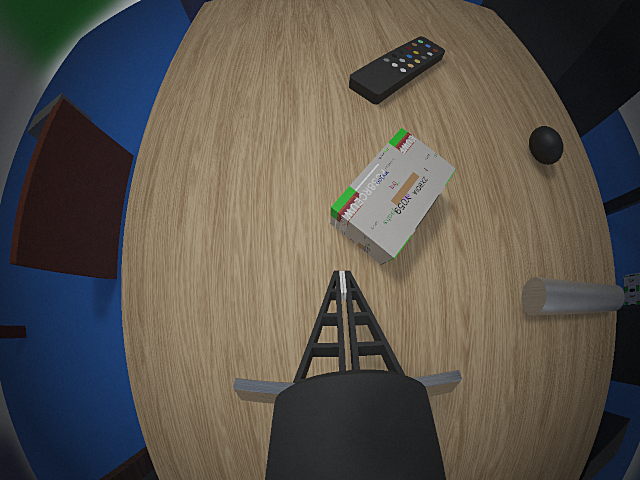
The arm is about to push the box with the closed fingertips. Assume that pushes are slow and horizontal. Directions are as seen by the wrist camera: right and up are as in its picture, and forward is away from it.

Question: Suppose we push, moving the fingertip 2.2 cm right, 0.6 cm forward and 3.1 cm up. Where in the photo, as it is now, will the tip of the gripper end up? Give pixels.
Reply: (371, 230)

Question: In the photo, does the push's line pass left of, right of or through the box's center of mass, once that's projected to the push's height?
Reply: Through it

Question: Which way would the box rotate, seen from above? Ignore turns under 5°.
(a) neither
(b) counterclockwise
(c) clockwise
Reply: a
